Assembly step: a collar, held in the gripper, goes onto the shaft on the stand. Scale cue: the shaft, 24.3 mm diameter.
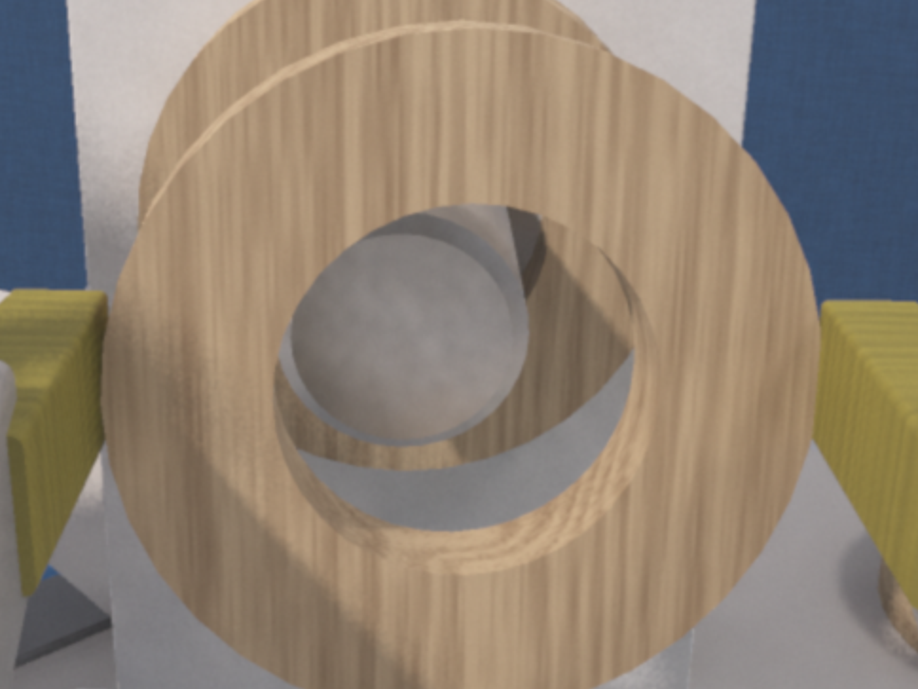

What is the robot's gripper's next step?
Swing the collar's tail end 5.8° to the left and 5.8° further from the camera, pivoting on its leading end. Shift the collar 5.0 mm to the left. Then push it straight on.
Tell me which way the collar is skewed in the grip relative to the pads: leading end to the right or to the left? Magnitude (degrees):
5.6° left
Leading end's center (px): (455, 363)
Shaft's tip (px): (401, 339)
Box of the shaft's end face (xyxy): [291, 235, 512, 438]
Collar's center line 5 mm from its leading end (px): (462, 380)
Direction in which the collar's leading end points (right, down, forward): [-0.09, -0.25, 0.96]
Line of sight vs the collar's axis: 19.2°
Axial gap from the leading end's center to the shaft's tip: 4.5 mm
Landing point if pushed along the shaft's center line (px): (454, 344)
